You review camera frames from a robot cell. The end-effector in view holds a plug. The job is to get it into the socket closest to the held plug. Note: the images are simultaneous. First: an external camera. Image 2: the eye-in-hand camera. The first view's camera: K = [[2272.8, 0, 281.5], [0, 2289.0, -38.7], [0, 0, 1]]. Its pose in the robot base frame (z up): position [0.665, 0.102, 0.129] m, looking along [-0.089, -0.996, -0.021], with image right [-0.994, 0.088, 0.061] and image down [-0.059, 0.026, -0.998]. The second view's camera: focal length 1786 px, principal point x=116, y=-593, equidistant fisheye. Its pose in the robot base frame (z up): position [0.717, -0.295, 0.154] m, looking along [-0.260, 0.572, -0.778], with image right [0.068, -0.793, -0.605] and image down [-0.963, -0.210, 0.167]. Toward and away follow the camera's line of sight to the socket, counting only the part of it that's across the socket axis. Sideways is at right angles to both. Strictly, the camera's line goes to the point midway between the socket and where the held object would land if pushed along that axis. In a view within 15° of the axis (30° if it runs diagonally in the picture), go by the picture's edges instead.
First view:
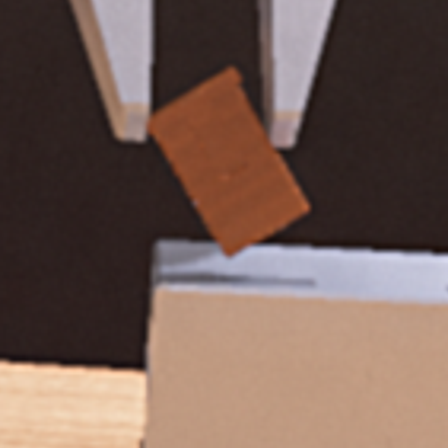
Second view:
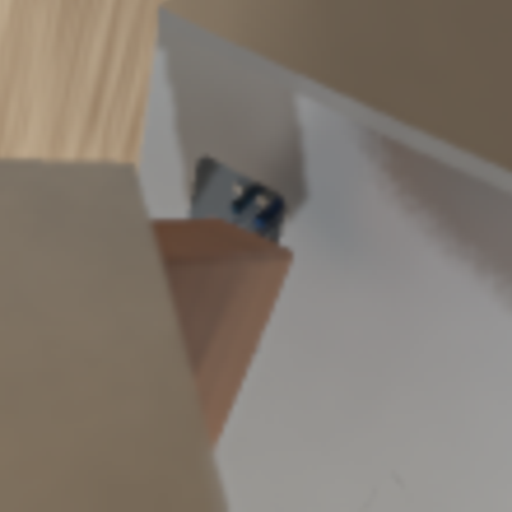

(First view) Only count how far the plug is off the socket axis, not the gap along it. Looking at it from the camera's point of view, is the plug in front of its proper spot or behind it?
behind
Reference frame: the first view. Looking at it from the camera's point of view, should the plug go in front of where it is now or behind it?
front
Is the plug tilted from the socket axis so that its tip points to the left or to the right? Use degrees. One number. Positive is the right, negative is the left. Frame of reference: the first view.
33.3
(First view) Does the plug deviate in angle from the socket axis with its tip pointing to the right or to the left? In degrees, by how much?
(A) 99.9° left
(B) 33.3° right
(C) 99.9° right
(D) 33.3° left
B
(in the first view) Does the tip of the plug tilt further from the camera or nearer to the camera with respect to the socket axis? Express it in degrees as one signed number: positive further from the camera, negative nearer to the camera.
3.4
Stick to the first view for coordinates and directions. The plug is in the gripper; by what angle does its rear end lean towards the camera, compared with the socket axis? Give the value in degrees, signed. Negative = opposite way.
3.4
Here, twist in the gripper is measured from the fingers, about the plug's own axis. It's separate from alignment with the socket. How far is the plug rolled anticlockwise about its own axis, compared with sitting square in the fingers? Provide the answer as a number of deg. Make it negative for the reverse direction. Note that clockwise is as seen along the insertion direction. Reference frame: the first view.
-0.5
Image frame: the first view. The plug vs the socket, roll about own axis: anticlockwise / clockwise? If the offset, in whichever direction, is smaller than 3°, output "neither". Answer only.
anticlockwise
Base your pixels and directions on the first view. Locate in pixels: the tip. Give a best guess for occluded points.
x=266, y=232
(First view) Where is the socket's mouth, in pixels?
x=265, y=280
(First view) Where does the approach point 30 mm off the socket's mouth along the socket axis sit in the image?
x=277, y=87
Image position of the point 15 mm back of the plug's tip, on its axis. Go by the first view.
x=219, y=150
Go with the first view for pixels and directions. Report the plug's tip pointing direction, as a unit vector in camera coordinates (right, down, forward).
[0.50, 0.87, 0.07]
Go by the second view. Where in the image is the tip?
x=213, y=335
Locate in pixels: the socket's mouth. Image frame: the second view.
x=228, y=258
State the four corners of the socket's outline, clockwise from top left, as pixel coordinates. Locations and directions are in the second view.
x=198, y=151, x=288, y=197, x=255, y=358, x=173, y=312
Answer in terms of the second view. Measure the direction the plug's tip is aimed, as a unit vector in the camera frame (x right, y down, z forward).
[0.47, 0.39, 0.79]
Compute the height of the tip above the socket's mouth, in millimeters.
6.9
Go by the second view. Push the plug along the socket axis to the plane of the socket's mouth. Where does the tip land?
x=272, y=281
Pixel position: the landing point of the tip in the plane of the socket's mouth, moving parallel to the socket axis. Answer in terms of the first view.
x=264, y=276
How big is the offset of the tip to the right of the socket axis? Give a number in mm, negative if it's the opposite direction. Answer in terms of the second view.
3.3
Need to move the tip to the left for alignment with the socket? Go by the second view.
yes
